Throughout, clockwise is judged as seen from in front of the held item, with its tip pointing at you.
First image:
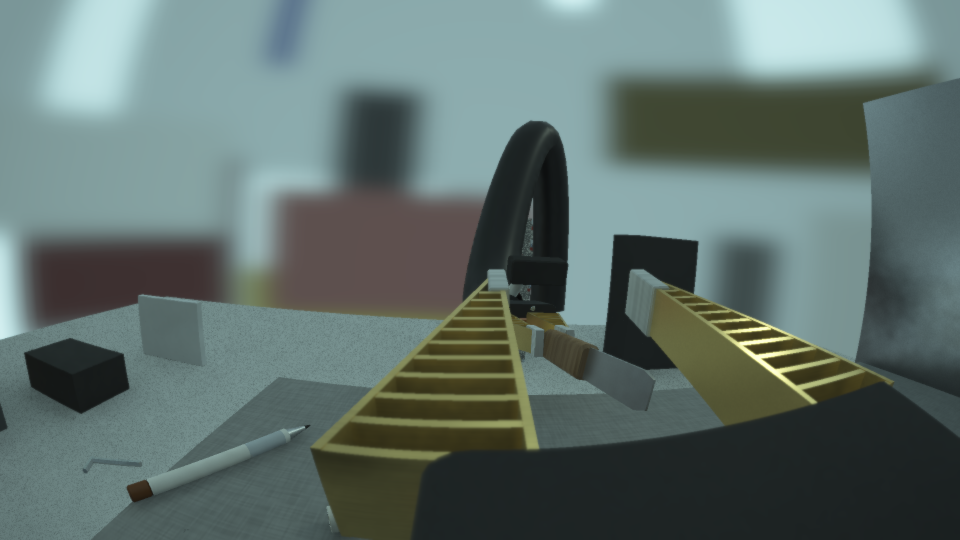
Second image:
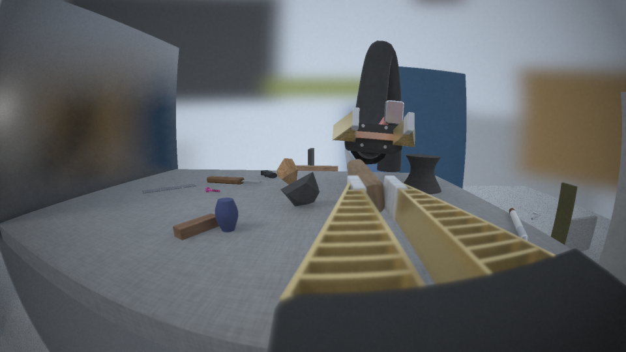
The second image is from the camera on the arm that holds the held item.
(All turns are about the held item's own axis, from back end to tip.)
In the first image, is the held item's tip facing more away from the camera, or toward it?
toward
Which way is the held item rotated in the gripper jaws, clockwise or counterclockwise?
clockwise
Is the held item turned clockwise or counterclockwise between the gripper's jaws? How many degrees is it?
clockwise, 11°
